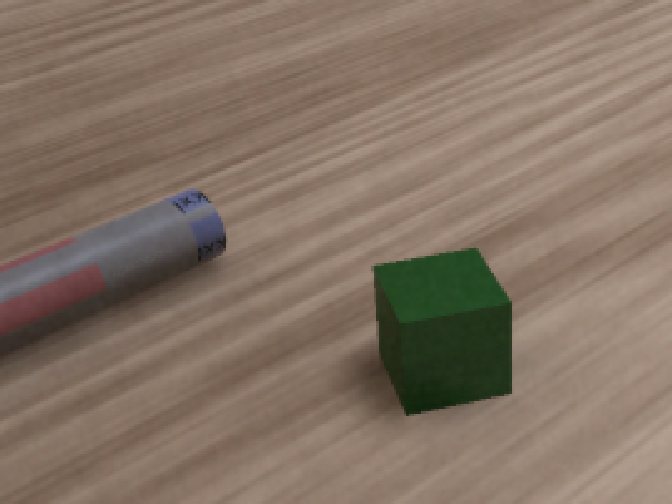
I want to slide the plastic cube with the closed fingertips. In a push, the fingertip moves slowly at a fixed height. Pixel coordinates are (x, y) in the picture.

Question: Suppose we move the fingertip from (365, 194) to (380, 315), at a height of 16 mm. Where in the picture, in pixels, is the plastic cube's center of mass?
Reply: (442, 329)

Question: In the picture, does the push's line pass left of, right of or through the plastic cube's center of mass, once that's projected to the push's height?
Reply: Left of it

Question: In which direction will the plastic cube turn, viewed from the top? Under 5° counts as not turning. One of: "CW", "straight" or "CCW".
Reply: CCW
